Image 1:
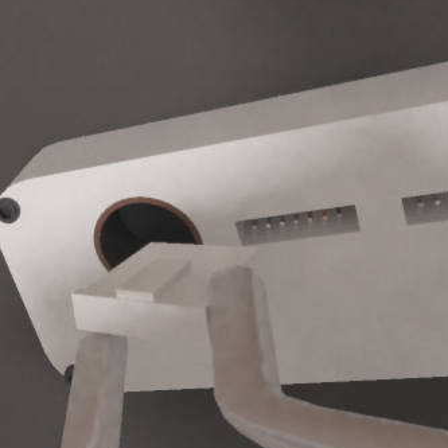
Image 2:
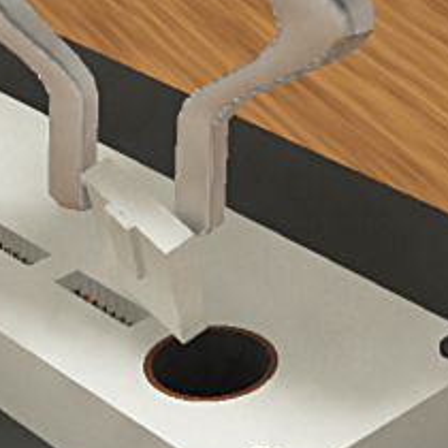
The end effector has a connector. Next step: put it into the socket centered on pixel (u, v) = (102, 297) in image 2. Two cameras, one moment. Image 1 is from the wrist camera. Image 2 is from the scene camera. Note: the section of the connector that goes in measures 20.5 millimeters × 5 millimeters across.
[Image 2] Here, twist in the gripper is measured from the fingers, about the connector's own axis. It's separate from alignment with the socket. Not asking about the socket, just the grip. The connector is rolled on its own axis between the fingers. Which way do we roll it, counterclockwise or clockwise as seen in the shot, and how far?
Counterclockwise, 24°
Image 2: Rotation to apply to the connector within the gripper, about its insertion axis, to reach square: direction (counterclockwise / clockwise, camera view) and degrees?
counterclockwise, 24°
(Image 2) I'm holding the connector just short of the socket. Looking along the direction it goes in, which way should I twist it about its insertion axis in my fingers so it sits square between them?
Counterclockwise
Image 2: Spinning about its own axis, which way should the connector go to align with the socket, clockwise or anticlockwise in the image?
It should go anticlockwise.
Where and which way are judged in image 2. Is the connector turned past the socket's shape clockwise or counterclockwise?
clockwise
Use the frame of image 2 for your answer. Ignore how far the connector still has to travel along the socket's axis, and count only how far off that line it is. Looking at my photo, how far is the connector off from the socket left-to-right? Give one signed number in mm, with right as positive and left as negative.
+9.0 mm
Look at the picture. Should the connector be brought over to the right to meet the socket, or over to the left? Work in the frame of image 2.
left
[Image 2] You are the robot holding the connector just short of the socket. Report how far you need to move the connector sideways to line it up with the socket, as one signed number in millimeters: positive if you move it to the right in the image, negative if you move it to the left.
-9.0 mm
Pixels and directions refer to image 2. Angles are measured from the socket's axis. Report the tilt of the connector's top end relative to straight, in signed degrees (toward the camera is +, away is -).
+20°
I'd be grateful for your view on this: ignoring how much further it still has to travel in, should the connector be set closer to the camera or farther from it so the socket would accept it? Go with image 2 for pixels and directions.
farther
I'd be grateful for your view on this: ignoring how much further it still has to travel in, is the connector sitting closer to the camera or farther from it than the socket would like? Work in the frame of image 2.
closer
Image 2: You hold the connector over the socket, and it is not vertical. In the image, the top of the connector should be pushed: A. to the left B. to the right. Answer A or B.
B
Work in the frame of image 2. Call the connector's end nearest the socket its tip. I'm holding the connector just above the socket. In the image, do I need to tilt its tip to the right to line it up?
No
